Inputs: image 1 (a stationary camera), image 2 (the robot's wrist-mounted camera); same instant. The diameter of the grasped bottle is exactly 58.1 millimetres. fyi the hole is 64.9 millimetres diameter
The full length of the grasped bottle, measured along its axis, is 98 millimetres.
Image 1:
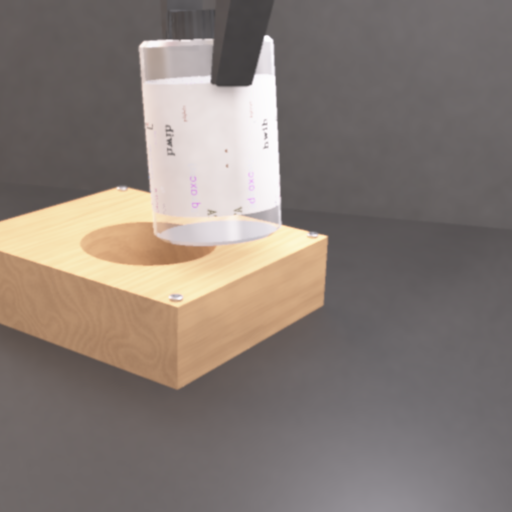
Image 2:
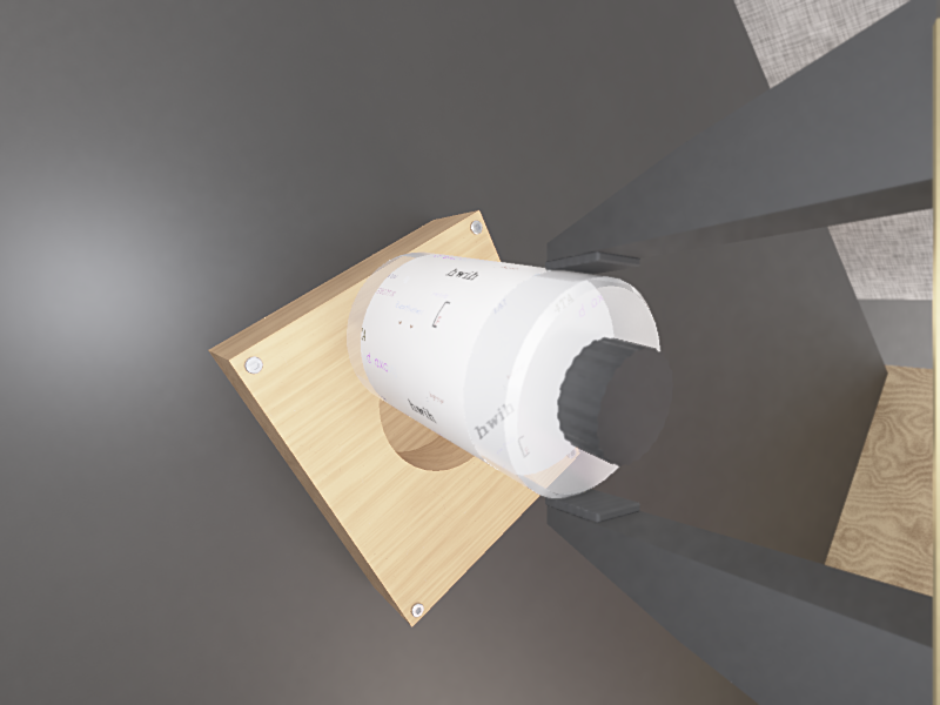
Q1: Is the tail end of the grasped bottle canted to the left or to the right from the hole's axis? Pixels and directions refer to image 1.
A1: Left

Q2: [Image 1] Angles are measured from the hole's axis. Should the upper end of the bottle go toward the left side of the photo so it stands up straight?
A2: No

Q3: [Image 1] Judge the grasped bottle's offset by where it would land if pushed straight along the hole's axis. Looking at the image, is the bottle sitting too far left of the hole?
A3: No

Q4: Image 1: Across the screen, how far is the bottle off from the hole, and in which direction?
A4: 32.0 mm to the right

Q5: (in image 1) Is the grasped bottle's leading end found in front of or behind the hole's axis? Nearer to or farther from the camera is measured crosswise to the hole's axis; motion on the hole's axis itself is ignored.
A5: In front

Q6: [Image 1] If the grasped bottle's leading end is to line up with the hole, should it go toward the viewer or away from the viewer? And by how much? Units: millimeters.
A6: 19.7 mm away

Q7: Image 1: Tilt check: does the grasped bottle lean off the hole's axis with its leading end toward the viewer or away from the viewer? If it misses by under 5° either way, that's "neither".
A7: Toward

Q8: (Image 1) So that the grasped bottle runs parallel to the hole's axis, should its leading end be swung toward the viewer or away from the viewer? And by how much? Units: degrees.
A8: 6° away
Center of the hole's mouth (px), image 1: [149, 242]
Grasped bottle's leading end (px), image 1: [218, 232]
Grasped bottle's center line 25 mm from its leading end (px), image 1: [214, 178]
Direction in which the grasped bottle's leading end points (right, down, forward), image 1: [0.04, 0.97, 0.25]
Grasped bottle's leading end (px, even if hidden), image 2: [415, 329]
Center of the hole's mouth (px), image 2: [448, 396]
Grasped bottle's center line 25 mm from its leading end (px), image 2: [454, 343]
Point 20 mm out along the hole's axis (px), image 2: [475, 404]
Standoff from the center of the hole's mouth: 12.0 mm
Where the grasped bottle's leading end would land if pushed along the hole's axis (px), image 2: [400, 327]
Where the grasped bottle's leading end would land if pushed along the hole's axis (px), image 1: [217, 256]
